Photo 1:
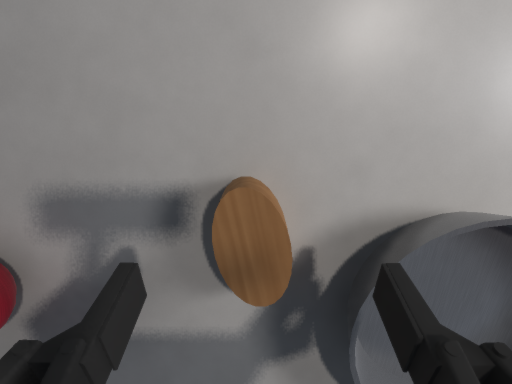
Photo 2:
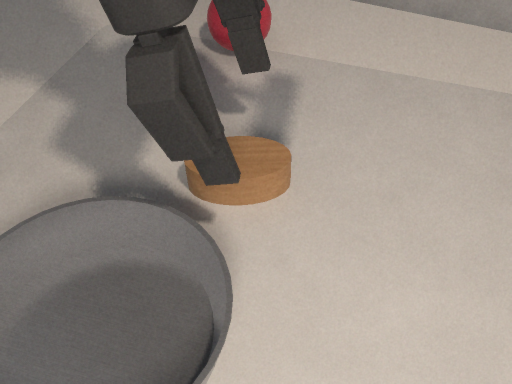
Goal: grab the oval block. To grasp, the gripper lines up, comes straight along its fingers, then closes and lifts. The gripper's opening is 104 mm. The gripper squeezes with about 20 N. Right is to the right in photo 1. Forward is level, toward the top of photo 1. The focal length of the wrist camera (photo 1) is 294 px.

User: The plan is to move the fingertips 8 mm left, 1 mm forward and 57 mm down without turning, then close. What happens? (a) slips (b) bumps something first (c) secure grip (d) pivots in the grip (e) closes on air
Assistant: c

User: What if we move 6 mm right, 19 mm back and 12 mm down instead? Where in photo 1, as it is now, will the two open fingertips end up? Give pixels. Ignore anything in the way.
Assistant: [166, 298] and [374, 299]

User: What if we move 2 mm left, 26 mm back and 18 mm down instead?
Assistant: [157, 304] and [354, 305]
